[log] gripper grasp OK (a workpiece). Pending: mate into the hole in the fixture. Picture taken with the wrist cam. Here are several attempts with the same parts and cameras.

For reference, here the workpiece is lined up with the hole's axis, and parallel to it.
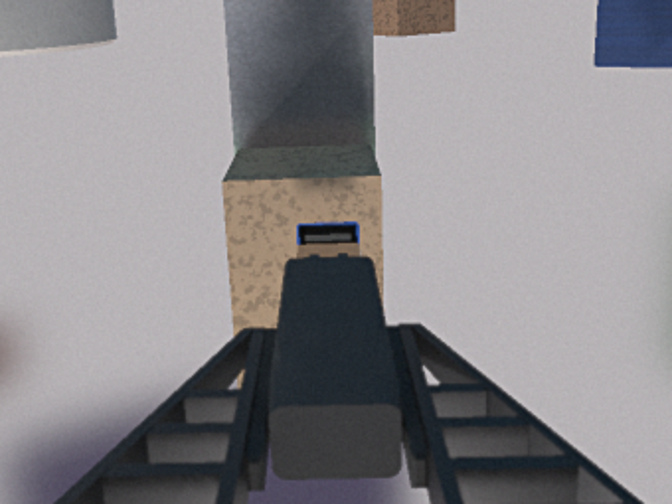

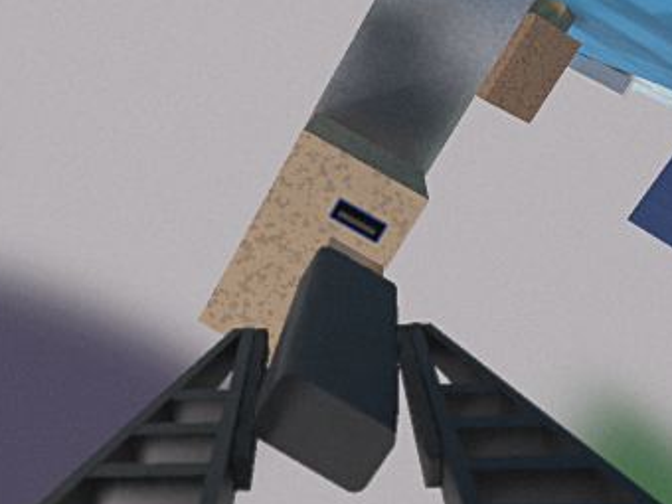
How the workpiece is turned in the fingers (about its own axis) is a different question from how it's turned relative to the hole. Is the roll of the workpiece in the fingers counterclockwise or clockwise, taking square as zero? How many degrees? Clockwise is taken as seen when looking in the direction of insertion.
Clockwise, 31 degrees
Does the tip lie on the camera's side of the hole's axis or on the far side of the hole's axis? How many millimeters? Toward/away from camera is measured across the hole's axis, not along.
0.0 mm
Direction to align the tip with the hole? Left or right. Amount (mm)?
Left, 0.1 mm
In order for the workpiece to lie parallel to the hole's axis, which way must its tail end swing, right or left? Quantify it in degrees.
0 degrees
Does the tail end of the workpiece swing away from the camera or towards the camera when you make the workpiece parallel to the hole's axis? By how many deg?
0 degrees
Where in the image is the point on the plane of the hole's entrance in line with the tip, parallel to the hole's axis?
(358, 220)
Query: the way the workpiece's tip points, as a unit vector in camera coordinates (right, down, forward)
[0.14, -0.18, 0.97]

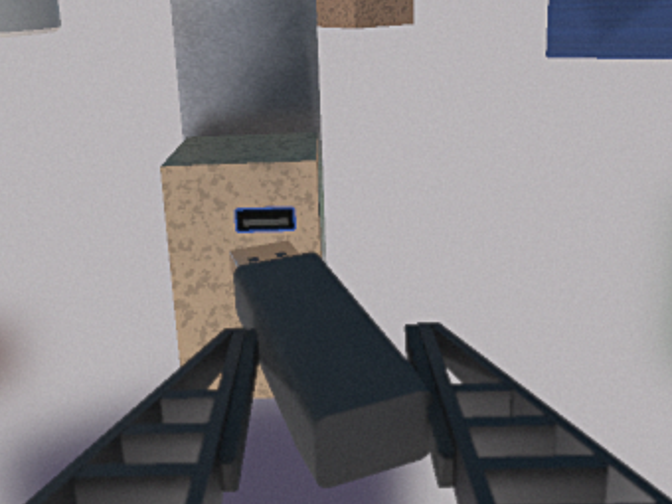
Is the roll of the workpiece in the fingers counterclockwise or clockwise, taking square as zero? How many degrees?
0 degrees
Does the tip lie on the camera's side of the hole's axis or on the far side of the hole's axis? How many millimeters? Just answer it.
Far side, 1.9 mm
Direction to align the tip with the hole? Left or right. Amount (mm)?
Left, 0.6 mm
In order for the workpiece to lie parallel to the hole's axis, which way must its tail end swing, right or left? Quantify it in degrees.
Left, 20 degrees
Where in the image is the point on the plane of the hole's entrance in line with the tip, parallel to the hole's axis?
(266, 228)
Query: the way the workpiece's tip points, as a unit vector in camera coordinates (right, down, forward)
[-0.32, -0.23, 0.92]

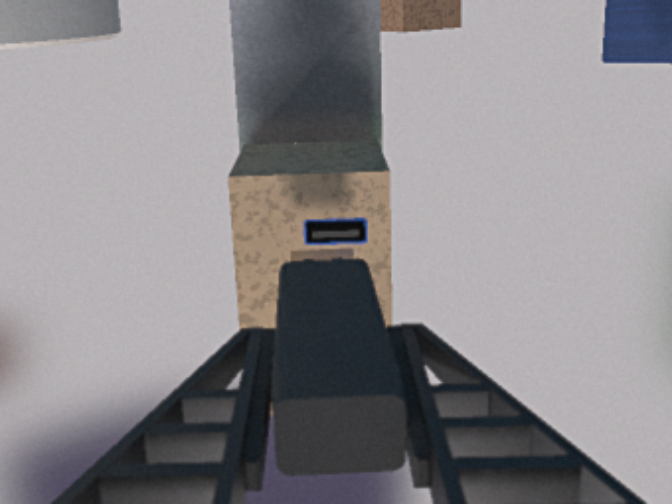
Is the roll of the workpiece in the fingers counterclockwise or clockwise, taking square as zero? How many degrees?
0 degrees
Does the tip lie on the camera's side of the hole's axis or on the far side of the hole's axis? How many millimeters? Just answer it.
Far side, 2.5 mm
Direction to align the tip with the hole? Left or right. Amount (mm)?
Right, 3.0 mm
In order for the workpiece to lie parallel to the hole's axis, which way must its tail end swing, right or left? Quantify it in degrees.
Left, 2 degrees
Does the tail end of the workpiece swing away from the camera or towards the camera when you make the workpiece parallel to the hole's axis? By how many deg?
Away, 2 degrees
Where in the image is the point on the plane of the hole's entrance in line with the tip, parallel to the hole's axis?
(321, 243)
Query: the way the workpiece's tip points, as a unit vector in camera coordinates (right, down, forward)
[-0.01, -0.19, 0.98]

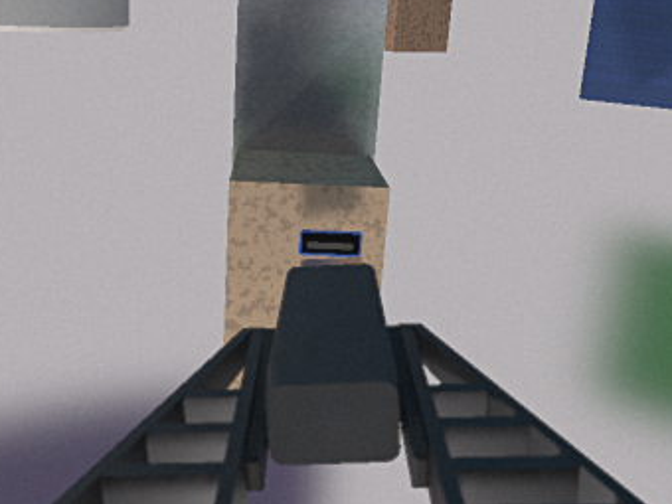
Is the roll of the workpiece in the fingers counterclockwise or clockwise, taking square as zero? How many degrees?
Counterclockwise, 1 degree
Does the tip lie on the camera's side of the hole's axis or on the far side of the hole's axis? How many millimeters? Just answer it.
Far side, 1.7 mm
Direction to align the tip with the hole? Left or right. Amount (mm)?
Right, 0.9 mm
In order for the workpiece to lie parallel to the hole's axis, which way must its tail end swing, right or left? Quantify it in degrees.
Right, 4 degrees
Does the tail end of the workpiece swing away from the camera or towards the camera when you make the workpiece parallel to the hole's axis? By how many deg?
Away, 6 degrees
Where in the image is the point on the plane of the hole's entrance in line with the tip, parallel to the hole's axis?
(328, 251)
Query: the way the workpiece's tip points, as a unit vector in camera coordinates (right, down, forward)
[0.04, -0.13, 0.99]
